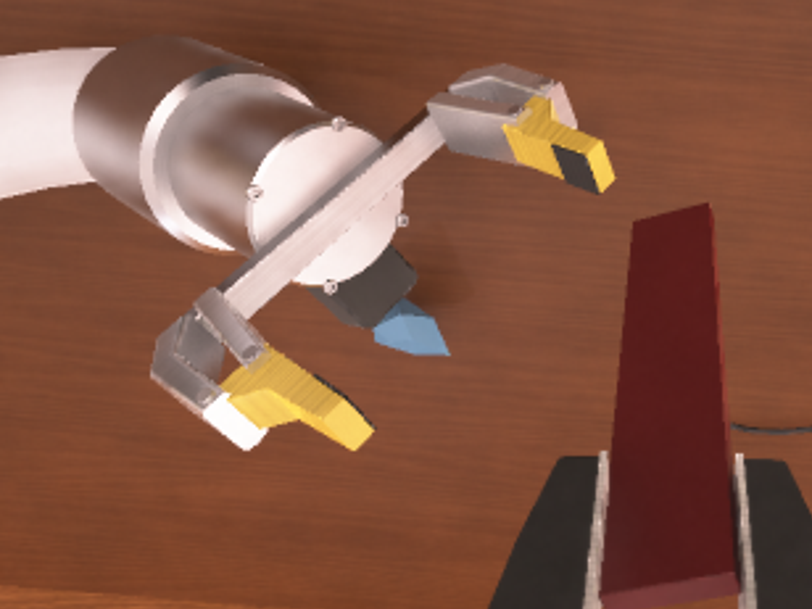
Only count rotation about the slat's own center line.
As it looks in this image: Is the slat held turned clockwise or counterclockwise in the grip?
counterclockwise
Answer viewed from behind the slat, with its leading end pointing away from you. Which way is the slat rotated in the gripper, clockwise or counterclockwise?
counterclockwise
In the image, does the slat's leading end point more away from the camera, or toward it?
away
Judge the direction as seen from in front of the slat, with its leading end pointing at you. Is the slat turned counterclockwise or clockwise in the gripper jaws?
clockwise
